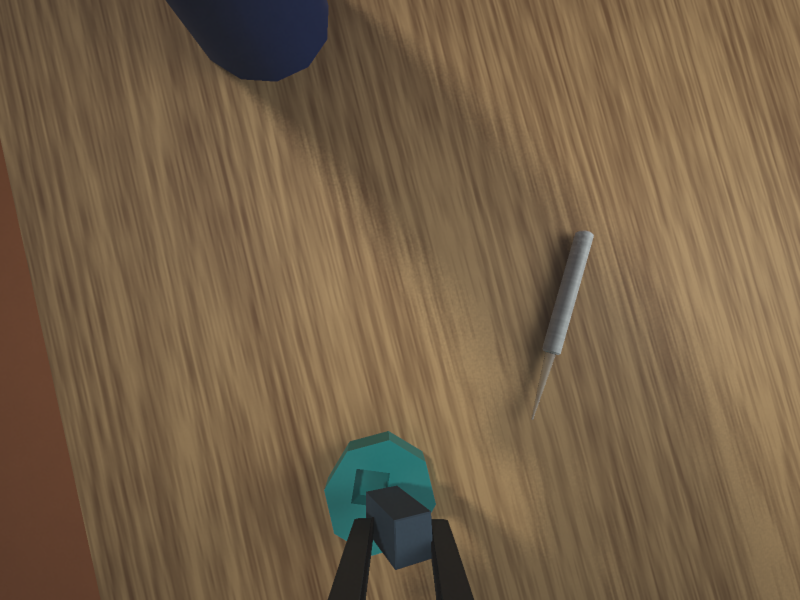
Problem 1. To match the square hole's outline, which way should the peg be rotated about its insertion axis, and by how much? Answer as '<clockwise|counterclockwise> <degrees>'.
clockwise 8.4
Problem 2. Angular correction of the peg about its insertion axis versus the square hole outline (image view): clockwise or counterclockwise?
clockwise
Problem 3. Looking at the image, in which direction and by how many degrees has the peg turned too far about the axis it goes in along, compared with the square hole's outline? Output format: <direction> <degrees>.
counterclockwise 8.4
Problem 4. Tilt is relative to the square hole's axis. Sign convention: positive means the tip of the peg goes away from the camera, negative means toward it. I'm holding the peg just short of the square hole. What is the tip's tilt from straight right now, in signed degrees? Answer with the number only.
11.2
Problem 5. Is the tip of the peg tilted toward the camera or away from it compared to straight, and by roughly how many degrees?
Away from the camera, 11.2°
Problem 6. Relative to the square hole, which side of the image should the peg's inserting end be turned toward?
Right
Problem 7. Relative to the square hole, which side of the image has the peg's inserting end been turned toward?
Left
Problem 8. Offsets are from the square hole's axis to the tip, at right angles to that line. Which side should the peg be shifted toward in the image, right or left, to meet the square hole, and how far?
Left, 5.6 mm
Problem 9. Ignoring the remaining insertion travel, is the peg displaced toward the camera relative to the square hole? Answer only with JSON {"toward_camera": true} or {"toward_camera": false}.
{"toward_camera": false}
